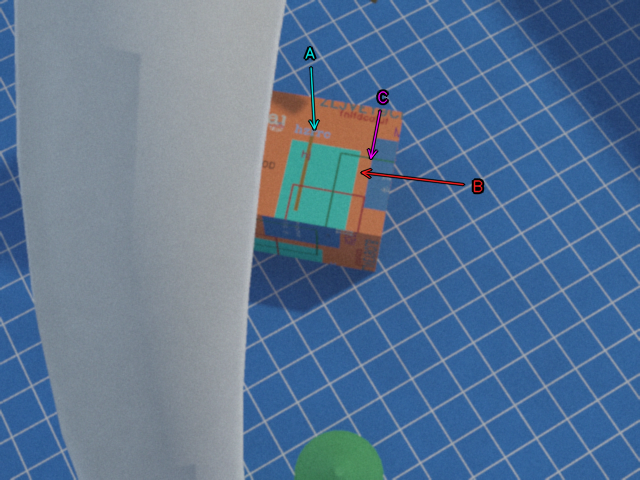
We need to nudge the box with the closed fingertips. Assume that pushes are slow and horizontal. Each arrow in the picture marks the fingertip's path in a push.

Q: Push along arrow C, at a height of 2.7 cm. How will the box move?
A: It slides, and turns clockwise by about 20° (seen from above).
